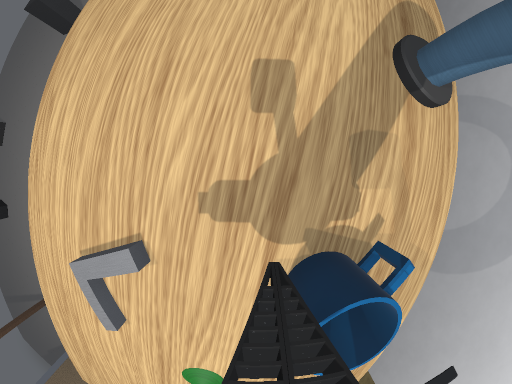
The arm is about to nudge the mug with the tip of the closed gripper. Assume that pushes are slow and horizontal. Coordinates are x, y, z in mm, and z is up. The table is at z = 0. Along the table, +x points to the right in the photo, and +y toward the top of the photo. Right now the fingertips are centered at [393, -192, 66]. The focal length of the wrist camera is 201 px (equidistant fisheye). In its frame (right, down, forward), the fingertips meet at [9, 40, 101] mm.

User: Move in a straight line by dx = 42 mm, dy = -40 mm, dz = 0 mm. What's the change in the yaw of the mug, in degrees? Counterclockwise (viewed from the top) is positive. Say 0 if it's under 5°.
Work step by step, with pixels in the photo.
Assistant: The push goes from [273, 268] to [336, 316].
In the photo, it goes mostly right.
The center of mass is at [338, 302]. Projected to the push's height, it's at [353, 327].
The push's line passes through the center of mass.
Pushing right, through the center of mass, slides it with almost no turn.
Answer: 0

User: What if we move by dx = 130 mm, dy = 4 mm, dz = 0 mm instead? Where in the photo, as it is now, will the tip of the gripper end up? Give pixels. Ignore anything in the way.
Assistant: [441, 240]

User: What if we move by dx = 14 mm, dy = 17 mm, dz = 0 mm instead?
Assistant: [302, 237]

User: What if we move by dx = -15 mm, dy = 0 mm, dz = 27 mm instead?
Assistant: [242, 298]

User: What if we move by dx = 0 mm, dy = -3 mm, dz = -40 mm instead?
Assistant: [268, 247]

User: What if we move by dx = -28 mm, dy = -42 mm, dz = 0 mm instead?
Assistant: [225, 324]

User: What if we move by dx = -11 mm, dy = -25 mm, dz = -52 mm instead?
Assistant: [253, 266]

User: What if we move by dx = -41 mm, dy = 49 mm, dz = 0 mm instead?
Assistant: [192, 174]
